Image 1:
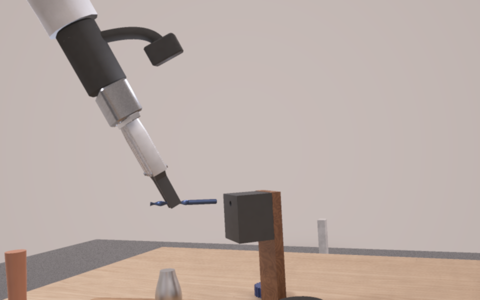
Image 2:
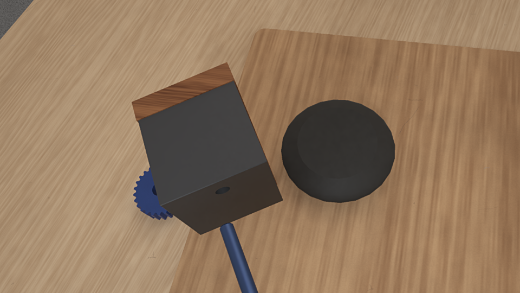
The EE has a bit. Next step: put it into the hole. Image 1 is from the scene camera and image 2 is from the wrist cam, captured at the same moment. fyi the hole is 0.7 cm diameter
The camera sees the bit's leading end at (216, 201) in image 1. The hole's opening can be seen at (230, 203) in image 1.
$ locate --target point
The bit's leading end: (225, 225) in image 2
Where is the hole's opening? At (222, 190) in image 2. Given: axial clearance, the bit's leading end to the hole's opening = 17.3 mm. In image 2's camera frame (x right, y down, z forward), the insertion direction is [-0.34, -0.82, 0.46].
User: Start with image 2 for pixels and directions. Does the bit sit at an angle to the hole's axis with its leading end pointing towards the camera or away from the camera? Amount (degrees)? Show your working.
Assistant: Leading end at (225, 225)
20 mm back along its center line: (241, 269)
If it were straight, that would be at (240, 270)
The difference has a component of 0.5 px towards the camera
At about 0.53 px/mm, that's 0.5 / 0.53 = 0.9 mm
Its rear end leans asin(0.9 / 20) = 3° that way, so its leading end points away from the camera
Answer: away, 3°
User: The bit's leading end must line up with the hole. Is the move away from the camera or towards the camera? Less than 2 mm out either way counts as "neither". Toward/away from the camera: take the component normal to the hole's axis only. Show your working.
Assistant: Image 2: leading end at (225, 225), hole at (222, 190)
Image 1: leading end at (216, 201), hole at (230, 203)
Let g be the gap along the axis, d the offset away from image 2's camera, and s the offset to the right in image 2
s ≈ -3.6 mm
In image 2 it looks 14.6 mm out along the axis: 0.92 g + 0.39 d = 14.6
In image 1 it looks -4.3 mm across the axis (down is positive): 0.97 d + 0.25 s = -4.3
Solving: g = 17.4 mm, d = -3.5 mm
Answer: away
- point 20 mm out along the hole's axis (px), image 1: (215, 204)
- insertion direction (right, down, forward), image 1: [0.93, -0.04, 0.37]
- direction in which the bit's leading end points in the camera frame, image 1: [0.92, 0.01, 0.39]
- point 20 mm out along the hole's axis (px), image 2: (236, 230)
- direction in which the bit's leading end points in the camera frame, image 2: [-0.36, -0.79, 0.50]
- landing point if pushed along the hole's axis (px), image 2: (214, 190)
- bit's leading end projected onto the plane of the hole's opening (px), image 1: (229, 200)
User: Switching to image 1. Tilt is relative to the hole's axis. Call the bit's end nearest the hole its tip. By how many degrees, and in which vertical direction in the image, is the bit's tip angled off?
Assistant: 3° down
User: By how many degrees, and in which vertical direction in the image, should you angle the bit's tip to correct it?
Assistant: 3° up
